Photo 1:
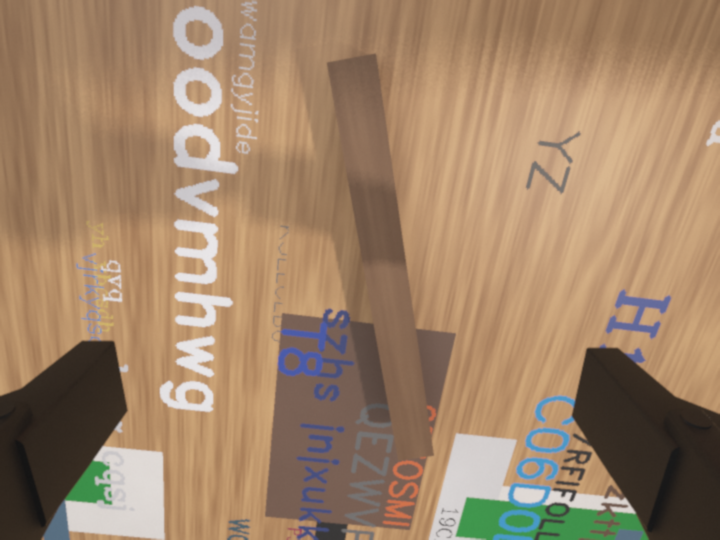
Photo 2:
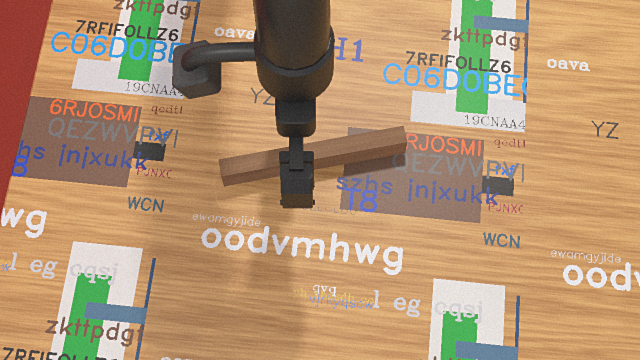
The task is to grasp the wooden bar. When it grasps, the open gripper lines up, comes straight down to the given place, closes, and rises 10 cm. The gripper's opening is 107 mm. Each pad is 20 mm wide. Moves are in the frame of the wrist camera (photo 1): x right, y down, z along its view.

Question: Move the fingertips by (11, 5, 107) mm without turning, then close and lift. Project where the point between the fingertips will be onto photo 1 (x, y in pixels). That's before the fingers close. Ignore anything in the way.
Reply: (380, 336)

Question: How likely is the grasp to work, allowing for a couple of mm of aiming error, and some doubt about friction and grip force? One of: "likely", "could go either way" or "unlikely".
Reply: likely
